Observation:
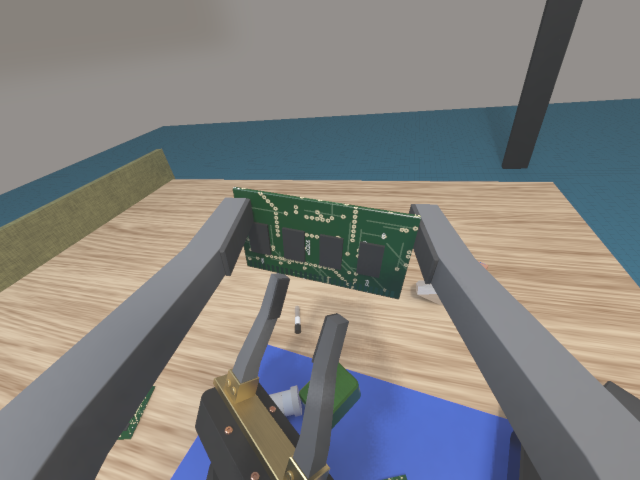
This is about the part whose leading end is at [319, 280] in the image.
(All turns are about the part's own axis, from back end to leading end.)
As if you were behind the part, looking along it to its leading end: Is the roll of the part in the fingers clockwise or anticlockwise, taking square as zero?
Clockwise

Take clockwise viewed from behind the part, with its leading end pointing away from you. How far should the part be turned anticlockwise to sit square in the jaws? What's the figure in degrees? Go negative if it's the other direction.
13.7

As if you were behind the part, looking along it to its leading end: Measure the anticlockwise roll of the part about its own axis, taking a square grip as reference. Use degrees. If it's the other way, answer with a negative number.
-13.7
